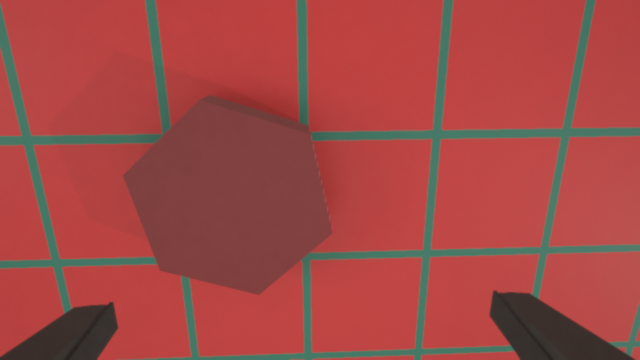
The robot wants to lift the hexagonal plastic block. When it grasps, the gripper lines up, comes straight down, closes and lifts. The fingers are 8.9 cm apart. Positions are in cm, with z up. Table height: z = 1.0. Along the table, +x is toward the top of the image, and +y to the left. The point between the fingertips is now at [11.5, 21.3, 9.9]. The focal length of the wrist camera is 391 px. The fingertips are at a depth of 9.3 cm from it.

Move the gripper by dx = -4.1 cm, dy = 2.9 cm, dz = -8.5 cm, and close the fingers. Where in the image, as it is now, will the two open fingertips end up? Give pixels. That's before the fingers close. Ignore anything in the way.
[149, 276] and [338, 271]

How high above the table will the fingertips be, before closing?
0.4 cm

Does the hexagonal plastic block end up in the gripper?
No
